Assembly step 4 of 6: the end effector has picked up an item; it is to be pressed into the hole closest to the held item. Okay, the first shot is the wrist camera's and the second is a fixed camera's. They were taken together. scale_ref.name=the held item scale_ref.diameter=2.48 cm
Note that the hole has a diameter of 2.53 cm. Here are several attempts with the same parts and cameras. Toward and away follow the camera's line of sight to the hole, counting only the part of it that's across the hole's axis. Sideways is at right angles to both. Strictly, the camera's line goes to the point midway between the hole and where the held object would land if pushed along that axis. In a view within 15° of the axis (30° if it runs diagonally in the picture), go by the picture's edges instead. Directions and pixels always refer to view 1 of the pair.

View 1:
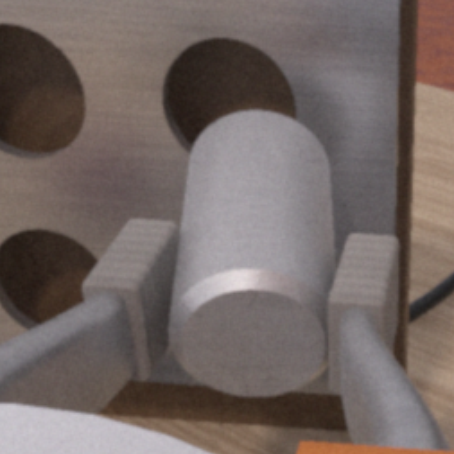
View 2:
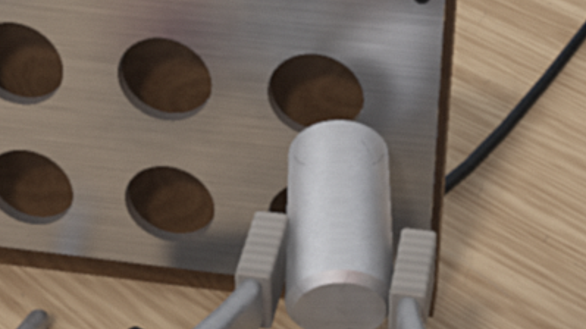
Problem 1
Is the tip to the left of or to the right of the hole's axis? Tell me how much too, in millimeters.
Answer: Right, 8 mm
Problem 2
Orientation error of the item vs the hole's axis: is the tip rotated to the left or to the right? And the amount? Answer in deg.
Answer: Left, 9 degrees
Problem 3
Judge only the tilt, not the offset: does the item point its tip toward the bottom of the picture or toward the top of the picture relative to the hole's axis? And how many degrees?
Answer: Up, 13 degrees
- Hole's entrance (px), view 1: (229, 107)
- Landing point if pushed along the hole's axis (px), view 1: (274, 146)
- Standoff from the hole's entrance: 12 mm

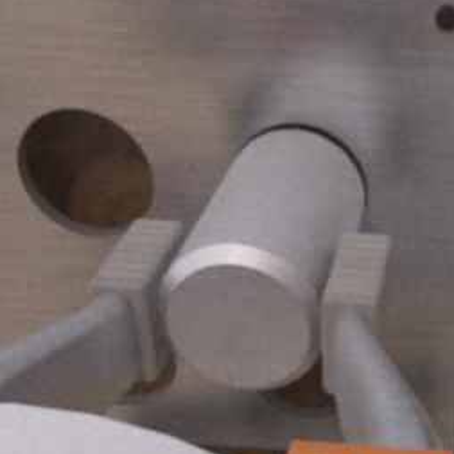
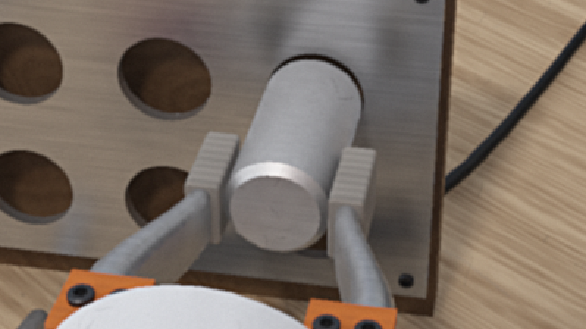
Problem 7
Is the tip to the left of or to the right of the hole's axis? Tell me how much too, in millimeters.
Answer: 0 mm
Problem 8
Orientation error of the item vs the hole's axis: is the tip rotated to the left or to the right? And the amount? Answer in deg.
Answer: 0 degrees
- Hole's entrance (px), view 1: (299, 189)
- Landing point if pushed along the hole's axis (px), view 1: (299, 189)
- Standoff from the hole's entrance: 1 mm

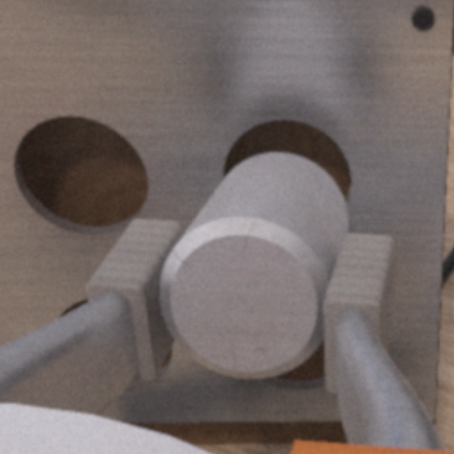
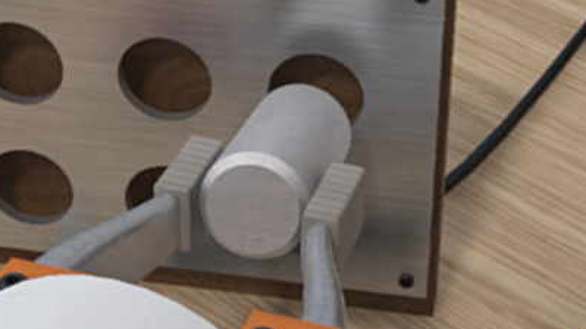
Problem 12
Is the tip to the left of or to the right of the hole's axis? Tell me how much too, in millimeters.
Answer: 0 mm
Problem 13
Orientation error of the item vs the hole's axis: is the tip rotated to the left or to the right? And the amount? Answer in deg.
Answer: Right, 4 degrees
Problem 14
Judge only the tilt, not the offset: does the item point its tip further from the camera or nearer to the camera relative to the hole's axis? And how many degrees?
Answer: Further, 12 degrees
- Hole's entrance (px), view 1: (287, 180)
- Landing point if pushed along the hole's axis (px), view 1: (287, 180)
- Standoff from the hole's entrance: 16 mm

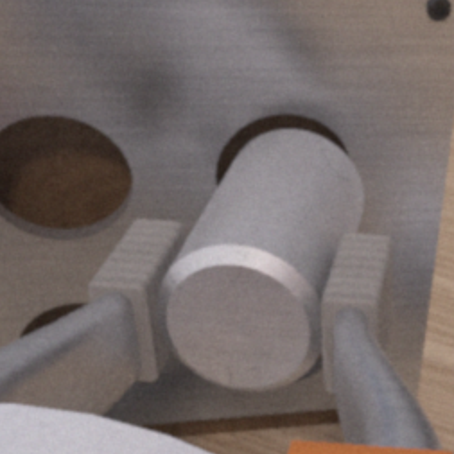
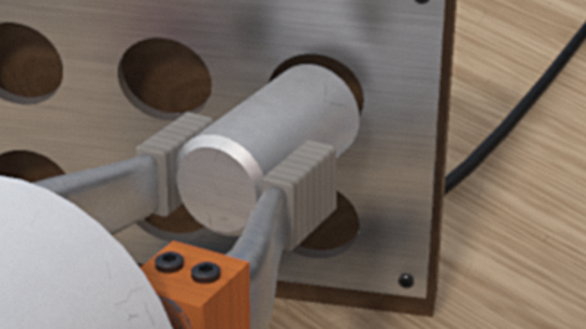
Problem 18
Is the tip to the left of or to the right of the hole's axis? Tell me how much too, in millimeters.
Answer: Right, 2 mm
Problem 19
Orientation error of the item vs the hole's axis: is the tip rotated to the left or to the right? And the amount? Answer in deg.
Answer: Right, 16 degrees
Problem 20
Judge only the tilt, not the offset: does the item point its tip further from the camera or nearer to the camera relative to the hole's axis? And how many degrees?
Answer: Further, 11 degrees
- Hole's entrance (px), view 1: (284, 175)
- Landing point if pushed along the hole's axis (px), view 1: (294, 175)
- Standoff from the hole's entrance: 5 mm
